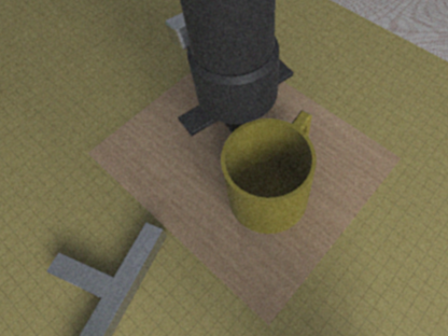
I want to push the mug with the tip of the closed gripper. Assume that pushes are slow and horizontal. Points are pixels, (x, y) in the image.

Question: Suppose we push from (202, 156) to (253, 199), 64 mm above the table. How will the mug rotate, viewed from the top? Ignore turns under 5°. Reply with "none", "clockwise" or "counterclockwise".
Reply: counterclockwise
